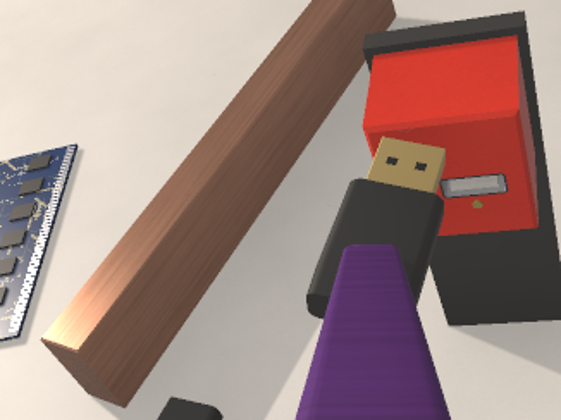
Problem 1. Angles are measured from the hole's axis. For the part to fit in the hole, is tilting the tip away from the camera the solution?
Yes
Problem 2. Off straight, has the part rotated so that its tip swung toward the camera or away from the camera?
Toward the camera
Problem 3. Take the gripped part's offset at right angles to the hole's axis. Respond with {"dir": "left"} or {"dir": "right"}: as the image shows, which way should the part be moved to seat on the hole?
{"dir": "right"}
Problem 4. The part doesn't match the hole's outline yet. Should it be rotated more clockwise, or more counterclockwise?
It should be rotated more counterclockwise.
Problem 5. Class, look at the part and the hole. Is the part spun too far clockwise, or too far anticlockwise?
clockwise
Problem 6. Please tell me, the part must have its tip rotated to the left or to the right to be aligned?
To the left.
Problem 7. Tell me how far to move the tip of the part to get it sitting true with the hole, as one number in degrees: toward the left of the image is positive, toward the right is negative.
10°
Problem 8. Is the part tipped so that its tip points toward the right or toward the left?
Its tip points toward the right.
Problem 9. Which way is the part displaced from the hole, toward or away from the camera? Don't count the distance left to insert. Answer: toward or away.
toward
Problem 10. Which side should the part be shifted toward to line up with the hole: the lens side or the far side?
the far side
